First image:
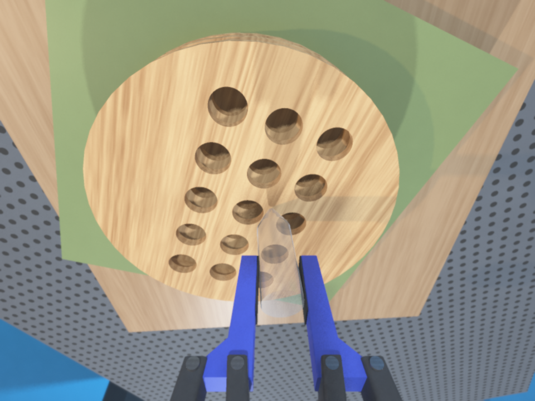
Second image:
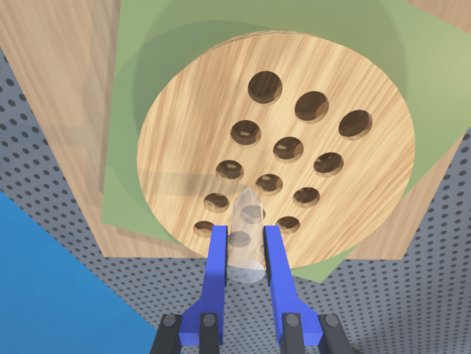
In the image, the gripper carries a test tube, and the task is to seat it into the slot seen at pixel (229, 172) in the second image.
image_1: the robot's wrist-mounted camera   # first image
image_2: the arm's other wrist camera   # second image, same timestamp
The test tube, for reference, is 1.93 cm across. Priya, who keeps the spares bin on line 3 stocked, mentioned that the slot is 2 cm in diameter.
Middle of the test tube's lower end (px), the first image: (271, 211)
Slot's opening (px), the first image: (291, 224)
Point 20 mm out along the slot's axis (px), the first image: (294, 245)
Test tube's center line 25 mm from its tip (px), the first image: (274, 238)
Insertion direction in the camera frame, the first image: [-0.04, -0.59, 0.81]
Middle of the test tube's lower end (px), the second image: (248, 190)
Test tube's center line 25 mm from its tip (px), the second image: (247, 214)
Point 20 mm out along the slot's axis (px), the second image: (227, 189)
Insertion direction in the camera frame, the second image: [0.04, -0.55, 0.83]
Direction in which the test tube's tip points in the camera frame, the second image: [0.06, -0.56, 0.82]
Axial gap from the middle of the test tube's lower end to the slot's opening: 2.5 mm
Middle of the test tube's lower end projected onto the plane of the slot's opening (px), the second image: (248, 188)
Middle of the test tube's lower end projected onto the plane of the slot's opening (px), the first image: (271, 208)
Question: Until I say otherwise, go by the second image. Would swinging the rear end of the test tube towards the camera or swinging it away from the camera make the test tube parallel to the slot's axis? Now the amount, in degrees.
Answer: 1 degree towards
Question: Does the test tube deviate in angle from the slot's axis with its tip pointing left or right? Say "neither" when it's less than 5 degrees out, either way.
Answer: neither
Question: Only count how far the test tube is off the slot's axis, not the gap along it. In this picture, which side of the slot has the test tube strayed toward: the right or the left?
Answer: It has strayed toward the right.
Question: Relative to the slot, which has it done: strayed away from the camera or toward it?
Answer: away
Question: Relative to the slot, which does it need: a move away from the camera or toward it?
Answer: toward
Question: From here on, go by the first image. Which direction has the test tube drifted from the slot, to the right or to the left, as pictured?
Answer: It has drifted to the left.
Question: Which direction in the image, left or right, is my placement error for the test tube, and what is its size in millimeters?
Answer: Left, 11.7 mm
